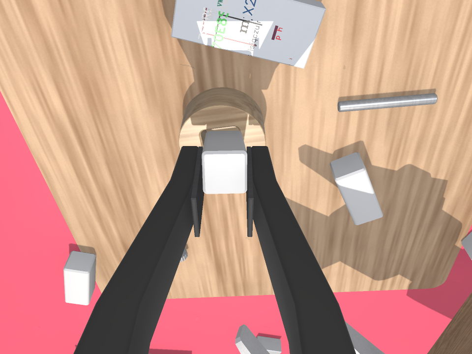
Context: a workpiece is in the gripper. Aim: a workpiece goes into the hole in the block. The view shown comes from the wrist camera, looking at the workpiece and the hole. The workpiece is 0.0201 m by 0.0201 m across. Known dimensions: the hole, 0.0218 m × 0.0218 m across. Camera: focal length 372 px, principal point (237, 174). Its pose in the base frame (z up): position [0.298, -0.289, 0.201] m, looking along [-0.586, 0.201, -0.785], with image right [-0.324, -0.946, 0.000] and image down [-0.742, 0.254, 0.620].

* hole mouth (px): (222, 145)
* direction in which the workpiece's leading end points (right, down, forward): [-0.04, -0.31, 0.95]
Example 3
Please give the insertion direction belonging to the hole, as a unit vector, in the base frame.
[0.00, 0.00, -1.00]
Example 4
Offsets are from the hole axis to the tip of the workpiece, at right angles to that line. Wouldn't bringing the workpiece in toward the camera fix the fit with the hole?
No
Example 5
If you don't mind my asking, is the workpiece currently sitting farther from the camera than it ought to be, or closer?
closer
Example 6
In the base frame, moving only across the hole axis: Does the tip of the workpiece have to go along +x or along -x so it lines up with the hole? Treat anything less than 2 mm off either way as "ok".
ok
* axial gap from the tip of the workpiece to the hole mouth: 4.6 mm
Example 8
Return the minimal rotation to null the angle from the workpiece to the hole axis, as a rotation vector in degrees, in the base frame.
[-9, -19, 0]
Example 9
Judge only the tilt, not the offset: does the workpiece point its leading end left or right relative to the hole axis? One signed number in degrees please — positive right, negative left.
-1
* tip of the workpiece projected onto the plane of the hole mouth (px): (224, 143)
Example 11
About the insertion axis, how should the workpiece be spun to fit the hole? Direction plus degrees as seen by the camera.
CCW 8°
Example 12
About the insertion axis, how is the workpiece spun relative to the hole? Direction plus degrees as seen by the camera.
CW 8°
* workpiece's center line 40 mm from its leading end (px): (224, 168)
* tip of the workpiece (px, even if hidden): (224, 148)
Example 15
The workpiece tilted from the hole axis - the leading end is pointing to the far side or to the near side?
far side
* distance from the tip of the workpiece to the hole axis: 1.8 mm
